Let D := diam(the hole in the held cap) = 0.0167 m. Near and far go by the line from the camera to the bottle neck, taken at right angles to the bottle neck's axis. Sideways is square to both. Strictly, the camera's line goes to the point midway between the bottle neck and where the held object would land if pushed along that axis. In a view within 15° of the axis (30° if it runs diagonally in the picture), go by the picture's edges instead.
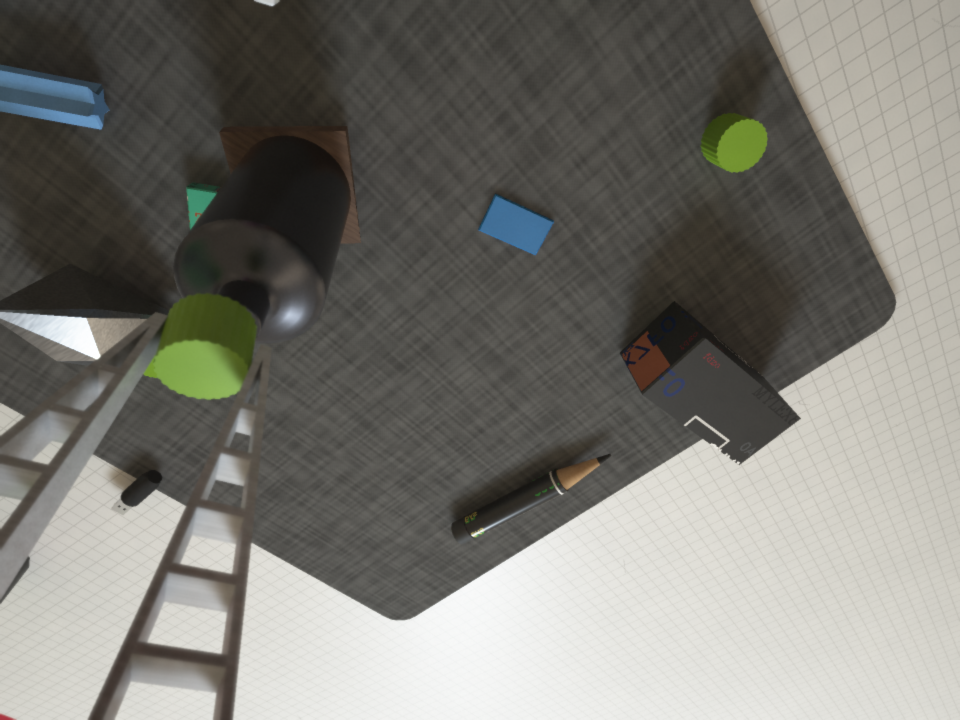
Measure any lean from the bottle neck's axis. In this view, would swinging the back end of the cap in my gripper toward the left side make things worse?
No

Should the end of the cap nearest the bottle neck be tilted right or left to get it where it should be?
right

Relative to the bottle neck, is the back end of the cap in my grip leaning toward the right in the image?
Yes

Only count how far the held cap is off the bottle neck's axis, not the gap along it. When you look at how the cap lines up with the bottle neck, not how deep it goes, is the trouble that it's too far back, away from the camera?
No

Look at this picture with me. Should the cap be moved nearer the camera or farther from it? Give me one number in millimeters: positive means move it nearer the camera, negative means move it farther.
-12.6 mm

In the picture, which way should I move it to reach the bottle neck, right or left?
right

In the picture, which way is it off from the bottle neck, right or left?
left

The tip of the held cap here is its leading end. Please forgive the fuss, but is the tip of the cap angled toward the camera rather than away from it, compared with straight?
Yes

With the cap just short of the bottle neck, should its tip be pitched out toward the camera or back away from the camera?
Back away from the camera
